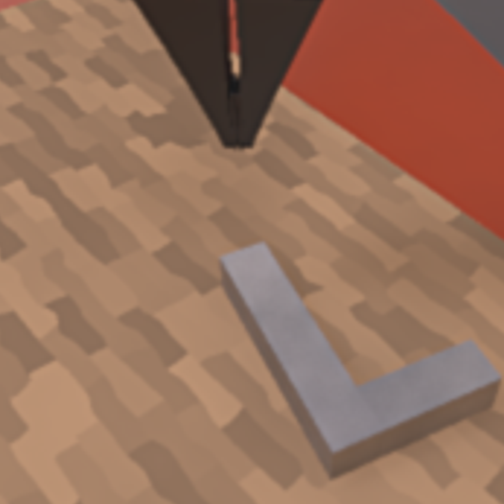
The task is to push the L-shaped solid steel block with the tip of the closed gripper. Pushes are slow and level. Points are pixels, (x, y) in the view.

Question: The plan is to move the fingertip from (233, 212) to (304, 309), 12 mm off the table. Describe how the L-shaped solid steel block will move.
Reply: It slides along with almost no turn.
